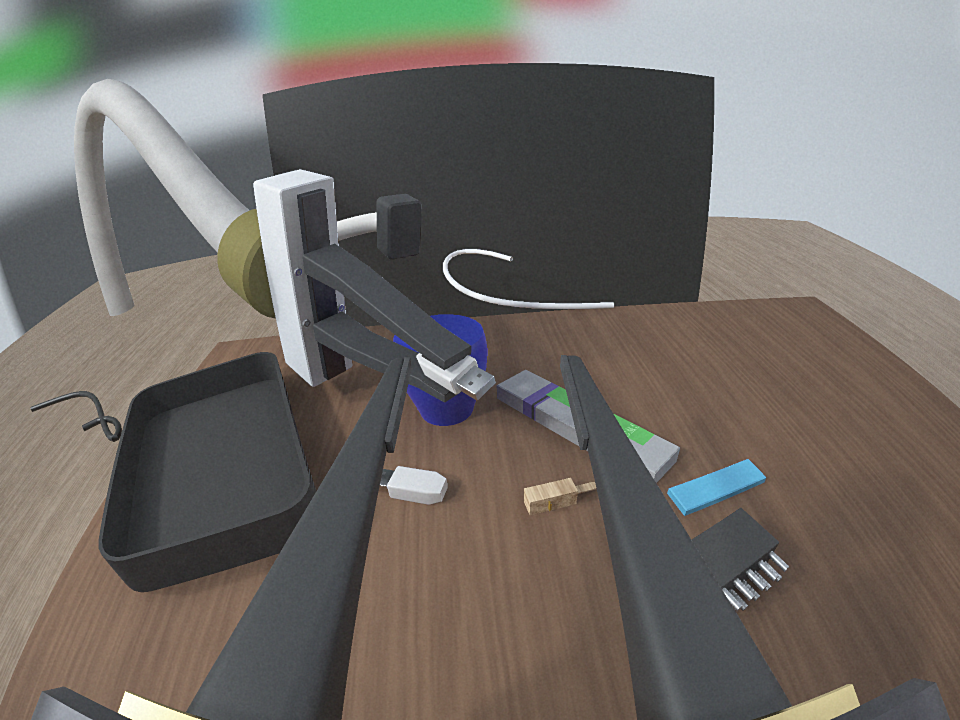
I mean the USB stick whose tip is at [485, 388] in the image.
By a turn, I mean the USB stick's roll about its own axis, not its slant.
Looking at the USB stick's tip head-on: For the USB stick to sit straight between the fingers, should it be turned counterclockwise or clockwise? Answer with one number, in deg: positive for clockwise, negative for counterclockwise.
+18
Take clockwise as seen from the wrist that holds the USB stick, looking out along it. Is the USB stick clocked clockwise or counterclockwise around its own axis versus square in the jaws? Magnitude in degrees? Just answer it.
18° clockwise
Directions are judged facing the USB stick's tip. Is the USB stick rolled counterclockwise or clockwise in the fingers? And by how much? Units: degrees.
18° counterclockwise
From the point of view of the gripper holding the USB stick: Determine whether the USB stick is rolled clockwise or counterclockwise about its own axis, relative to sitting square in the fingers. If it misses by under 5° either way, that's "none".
clockwise
